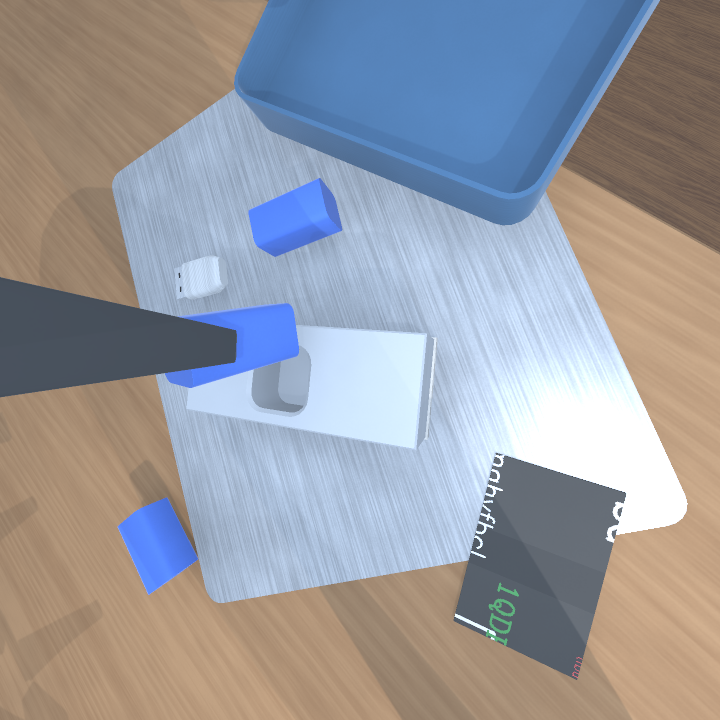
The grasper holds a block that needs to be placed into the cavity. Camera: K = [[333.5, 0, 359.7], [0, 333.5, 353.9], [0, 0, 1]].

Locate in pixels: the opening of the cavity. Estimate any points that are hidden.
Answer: [277, 378]
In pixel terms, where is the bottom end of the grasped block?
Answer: [279, 330]
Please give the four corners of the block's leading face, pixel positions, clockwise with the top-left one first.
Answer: [259, 304], [292, 302], [300, 357], [268, 354]
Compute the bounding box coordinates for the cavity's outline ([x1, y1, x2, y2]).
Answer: [247, 344, 309, 415]
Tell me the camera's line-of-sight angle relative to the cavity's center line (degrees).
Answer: 32°
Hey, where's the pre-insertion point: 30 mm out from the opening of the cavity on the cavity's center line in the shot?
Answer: [236, 380]
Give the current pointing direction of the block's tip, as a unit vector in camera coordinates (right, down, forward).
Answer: [0.63, -0.22, 0.74]
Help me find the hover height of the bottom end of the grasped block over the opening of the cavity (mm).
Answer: 13.5 mm
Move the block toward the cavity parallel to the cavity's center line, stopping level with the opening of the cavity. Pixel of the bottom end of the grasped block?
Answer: [294, 333]
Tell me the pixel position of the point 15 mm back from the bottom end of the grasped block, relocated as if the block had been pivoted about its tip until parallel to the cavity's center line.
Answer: [258, 326]
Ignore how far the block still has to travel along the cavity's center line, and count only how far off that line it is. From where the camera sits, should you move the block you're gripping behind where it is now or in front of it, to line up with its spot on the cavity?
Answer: Behind
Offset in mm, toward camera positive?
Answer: 7.4 mm
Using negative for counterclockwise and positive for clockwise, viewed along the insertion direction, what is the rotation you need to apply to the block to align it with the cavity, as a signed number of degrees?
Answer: +4°
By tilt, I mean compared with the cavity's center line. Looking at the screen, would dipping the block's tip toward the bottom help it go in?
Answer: Yes
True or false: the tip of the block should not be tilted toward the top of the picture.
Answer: True
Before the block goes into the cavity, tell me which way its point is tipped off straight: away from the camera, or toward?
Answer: Toward
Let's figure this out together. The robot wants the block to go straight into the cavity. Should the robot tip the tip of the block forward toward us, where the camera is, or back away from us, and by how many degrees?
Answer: Back away from us, 21 degrees.
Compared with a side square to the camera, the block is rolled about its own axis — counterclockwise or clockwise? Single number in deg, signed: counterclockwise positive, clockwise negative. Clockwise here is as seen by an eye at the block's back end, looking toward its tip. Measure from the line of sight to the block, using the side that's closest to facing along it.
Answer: -8
